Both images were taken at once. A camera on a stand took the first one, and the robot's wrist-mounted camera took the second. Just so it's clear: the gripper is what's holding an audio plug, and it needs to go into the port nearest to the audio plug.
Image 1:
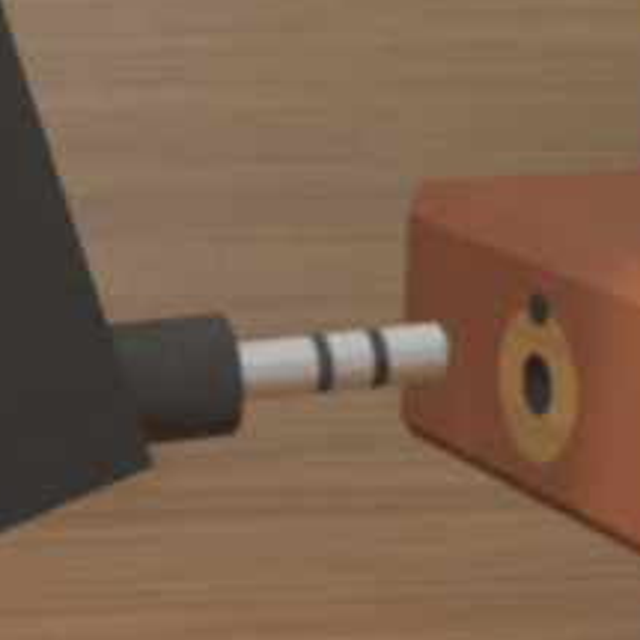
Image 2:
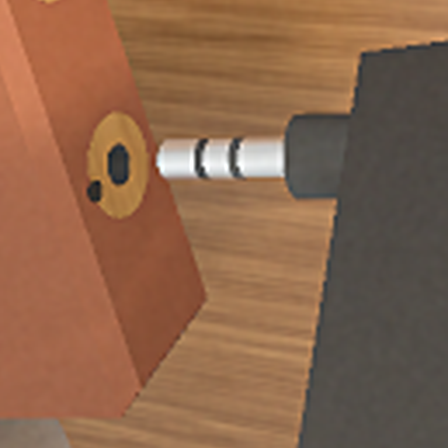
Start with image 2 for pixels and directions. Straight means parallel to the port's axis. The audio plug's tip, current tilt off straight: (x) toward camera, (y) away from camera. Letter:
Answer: x
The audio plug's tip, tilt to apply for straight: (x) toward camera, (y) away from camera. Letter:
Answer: y
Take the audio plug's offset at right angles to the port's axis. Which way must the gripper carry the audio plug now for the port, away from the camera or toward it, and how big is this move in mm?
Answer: Away from the camera, 3.5 mm.
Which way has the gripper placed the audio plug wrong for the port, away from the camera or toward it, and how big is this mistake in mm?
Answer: Toward the camera, 3.5 mm.
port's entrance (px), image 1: (537, 384)
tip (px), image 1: (444, 350)
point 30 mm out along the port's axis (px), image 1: (89, 422)
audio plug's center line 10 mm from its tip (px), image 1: (288, 367)
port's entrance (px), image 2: (118, 164)
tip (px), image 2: (162, 159)
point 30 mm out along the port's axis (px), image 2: (393, 136)
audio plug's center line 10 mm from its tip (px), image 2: (258, 157)
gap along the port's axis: 7.5 mm
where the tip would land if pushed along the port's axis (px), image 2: (97, 166)
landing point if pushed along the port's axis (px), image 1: (552, 342)
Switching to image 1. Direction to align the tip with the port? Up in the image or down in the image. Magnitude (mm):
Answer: 2.6 mm down
